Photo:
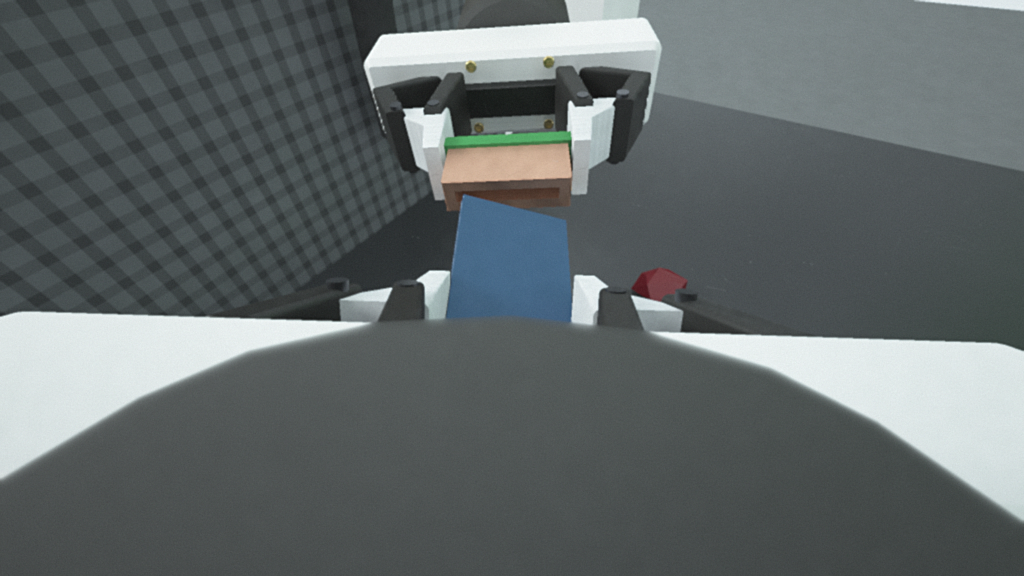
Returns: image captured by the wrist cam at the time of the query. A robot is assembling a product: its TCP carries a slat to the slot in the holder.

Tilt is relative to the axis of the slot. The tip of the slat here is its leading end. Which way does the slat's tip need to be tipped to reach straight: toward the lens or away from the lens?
Away from the lens, by 4°.
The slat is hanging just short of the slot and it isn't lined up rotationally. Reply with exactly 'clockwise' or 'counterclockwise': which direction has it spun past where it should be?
clockwise
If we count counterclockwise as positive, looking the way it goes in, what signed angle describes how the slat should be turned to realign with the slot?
21°
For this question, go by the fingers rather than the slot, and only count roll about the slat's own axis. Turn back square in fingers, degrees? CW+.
-16°
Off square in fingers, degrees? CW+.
+16°
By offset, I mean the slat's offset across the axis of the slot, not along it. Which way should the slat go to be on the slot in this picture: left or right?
left
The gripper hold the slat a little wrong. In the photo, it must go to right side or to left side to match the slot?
Left side
